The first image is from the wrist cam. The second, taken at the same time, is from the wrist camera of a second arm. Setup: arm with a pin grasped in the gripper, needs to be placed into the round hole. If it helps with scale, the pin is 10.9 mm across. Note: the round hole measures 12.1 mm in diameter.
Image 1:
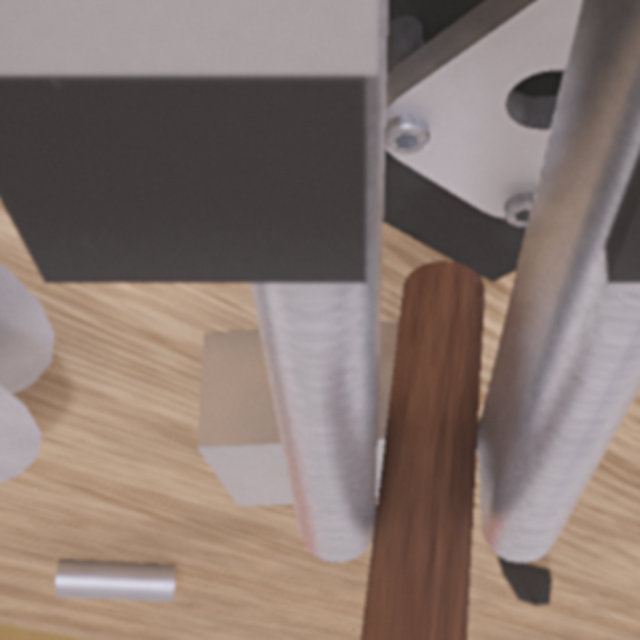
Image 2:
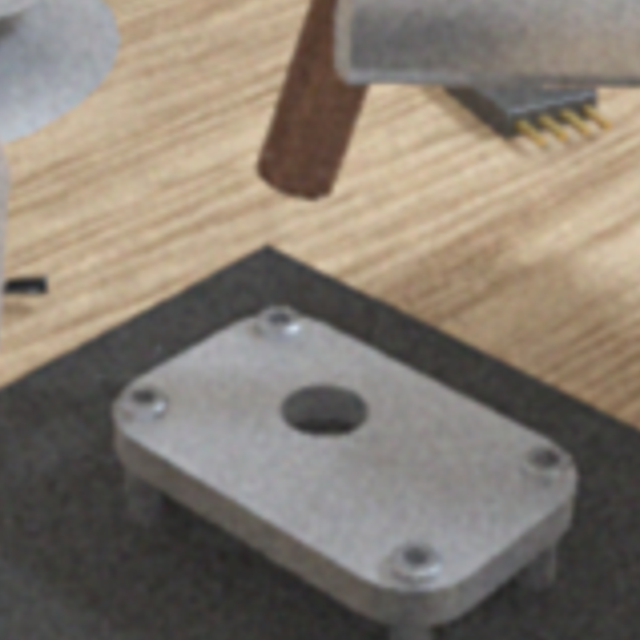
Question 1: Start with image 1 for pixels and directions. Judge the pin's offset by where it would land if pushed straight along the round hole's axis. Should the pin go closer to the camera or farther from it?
Closer

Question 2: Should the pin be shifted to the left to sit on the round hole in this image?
No

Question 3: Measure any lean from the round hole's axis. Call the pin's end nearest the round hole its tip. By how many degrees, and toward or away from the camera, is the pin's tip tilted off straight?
17.5 degrees, away from the camera.

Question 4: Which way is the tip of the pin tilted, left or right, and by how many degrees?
Right, 3.5 degrees

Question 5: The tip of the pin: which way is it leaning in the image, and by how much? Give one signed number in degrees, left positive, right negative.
-3.5°
